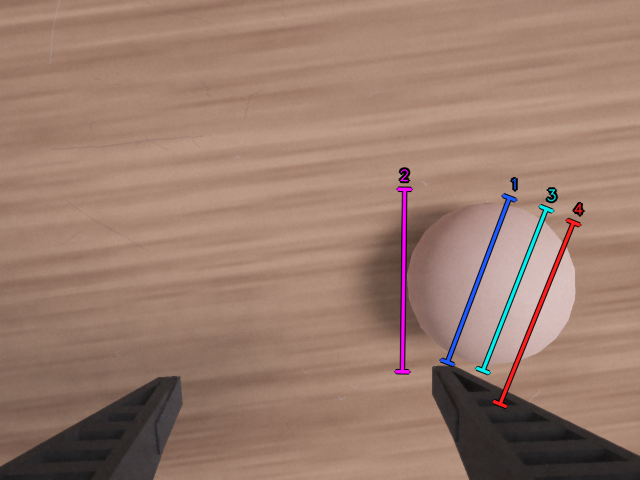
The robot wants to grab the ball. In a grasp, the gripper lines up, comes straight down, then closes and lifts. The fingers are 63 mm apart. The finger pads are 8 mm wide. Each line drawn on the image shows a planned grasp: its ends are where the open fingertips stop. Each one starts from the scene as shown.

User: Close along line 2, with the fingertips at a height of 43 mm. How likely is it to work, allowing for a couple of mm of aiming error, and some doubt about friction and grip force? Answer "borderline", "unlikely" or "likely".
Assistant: unlikely

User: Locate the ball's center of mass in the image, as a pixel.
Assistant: [487, 282]

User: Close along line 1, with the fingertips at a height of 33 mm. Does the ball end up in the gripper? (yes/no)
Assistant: yes

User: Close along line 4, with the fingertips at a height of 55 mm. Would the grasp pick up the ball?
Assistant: No
